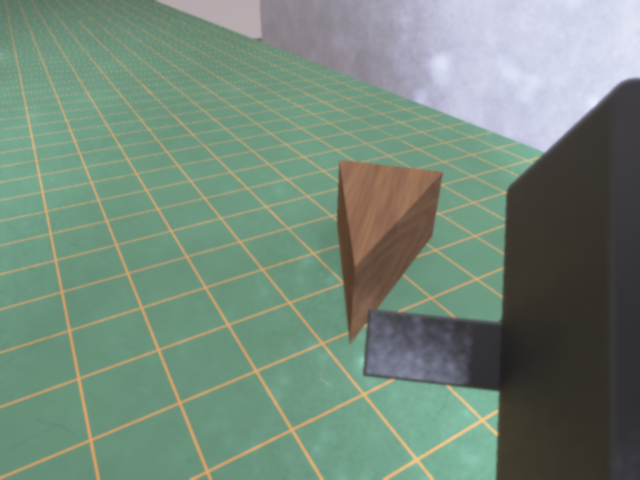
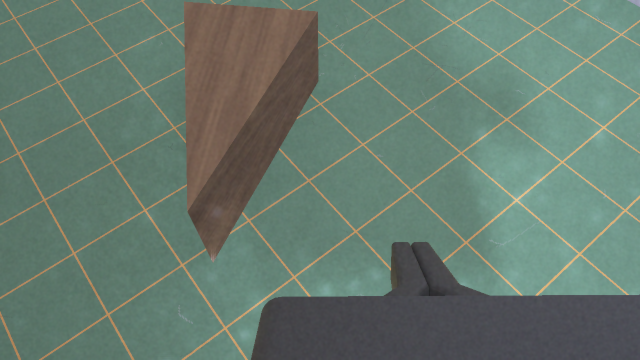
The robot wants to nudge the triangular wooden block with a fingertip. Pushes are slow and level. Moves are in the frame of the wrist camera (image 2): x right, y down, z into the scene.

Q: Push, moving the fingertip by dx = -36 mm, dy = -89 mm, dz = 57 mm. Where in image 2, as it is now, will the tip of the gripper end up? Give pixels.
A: (289, 7)

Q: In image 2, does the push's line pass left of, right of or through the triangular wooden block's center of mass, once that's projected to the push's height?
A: Right of it

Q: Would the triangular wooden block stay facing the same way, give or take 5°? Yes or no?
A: No

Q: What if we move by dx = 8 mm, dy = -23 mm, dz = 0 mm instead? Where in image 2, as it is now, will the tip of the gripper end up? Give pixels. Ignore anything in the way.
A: (439, 178)
